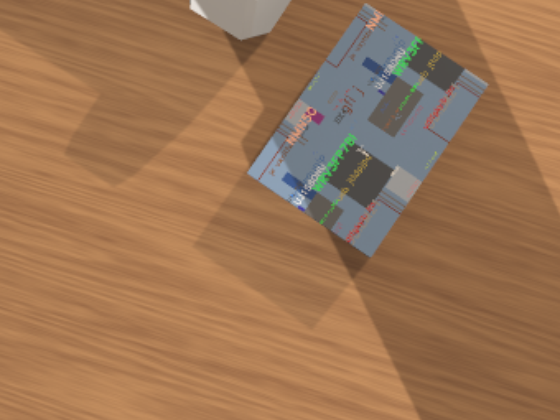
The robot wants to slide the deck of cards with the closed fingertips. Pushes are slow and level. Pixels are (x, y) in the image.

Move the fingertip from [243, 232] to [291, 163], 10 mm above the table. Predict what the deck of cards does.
It slides, and turns clockwise by about 10° (seen from above).
